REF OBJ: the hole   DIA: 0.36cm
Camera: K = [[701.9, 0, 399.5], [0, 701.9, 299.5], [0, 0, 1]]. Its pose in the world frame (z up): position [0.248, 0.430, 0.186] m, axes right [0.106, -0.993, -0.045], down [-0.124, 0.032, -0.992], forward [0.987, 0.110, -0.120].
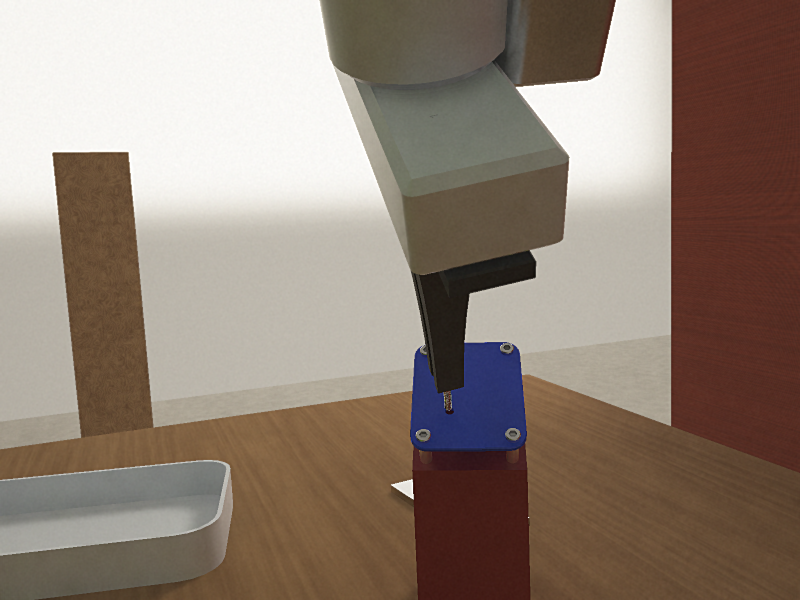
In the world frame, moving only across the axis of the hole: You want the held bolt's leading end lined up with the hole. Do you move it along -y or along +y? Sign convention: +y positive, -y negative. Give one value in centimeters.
-0.05
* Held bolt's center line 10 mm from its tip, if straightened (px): (447, 392)
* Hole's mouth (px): (449, 410)
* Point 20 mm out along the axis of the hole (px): (447, 379)
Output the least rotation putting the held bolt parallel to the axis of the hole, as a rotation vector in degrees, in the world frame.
[-1, 3, 0]
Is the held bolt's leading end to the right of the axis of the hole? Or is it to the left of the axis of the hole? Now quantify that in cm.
0.04 cm left
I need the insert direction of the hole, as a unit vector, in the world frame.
[0.60, 0.00, -0.80]
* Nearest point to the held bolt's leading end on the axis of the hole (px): (449, 408)
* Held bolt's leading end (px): (448, 407)
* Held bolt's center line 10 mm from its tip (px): (447, 393)
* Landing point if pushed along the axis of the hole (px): (448, 410)
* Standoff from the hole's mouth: 0.14 cm
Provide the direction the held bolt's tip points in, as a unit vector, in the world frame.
[0.64, 0.01, -0.77]
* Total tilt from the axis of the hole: 3°
